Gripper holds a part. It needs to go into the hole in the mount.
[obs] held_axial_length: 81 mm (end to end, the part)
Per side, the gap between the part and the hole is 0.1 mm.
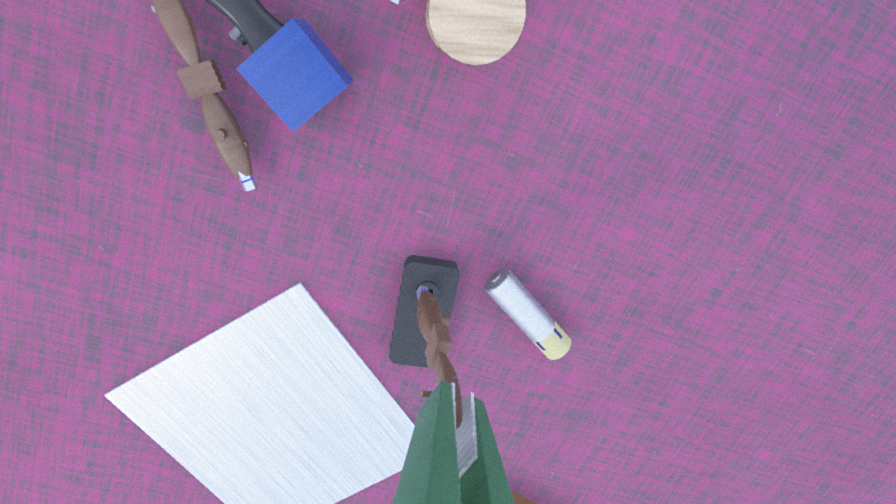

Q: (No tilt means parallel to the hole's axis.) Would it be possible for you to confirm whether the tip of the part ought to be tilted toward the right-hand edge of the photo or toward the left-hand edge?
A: It ought to be tilted toward the right-hand edge.
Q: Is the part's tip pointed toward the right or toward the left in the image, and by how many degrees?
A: Toward the left, 6°
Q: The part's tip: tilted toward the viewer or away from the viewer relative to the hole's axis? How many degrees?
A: 1° toward
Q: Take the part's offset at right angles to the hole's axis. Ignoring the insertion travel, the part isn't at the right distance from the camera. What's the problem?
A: It's too close to the camera.
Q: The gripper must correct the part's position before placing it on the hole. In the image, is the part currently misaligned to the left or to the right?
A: To the left
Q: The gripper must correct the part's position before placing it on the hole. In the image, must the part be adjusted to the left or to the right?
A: To the right
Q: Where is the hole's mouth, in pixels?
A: (427,293)
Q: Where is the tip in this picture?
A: (422,290)
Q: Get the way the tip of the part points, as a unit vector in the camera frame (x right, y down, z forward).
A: [-0.18, -0.42, 0.89]
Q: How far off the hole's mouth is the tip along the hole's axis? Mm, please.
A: 5 mm
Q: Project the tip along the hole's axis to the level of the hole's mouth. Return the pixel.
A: (422,285)
